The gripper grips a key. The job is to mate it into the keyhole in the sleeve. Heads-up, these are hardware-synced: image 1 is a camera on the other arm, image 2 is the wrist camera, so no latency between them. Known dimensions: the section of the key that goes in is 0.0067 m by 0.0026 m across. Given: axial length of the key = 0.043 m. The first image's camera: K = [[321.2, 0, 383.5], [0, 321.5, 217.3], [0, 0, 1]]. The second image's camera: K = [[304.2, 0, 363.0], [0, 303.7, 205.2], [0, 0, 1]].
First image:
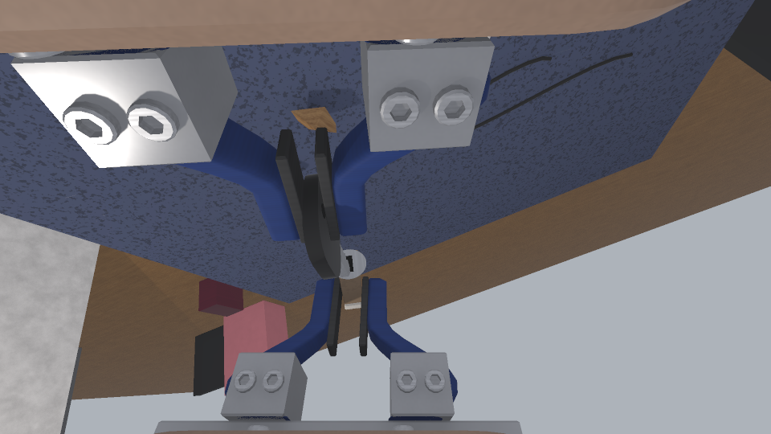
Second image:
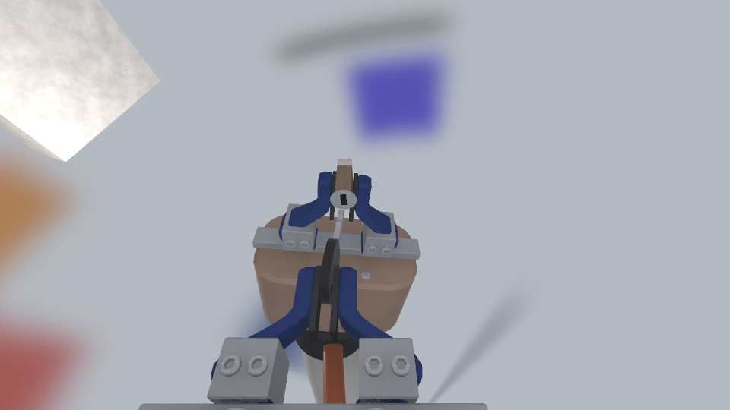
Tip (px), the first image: [346, 270]
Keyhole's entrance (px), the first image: [348, 263]
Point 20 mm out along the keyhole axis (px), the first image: [343, 228]
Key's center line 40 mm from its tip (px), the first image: [314, 207]
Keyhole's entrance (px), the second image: [343, 199]
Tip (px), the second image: [341, 210]
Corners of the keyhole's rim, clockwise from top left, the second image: [339, 194], [346, 194], [347, 204], [341, 205]
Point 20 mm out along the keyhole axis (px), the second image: [341, 232]
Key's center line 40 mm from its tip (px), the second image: [326, 292]
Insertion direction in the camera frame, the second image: [0.00, -0.71, 0.70]
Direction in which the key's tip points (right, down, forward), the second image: [0.11, -0.81, 0.57]
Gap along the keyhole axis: 0.29 cm
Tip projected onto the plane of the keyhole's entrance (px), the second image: [342, 206]
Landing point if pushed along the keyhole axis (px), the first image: [346, 275]
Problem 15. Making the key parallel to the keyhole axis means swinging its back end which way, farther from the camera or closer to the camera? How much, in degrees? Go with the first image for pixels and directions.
Farther, 9 degrees
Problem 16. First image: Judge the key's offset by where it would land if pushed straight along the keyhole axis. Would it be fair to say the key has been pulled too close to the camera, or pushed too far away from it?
pulled
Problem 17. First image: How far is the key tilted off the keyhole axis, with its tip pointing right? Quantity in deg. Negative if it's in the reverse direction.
7
